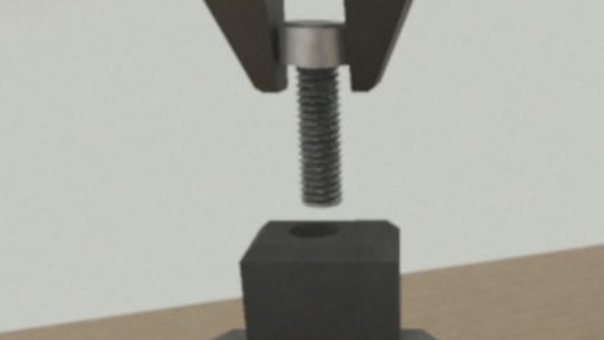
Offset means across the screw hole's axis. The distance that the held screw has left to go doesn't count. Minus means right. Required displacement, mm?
1.6 mm
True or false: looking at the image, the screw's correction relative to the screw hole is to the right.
False
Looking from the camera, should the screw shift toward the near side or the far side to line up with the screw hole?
Near side
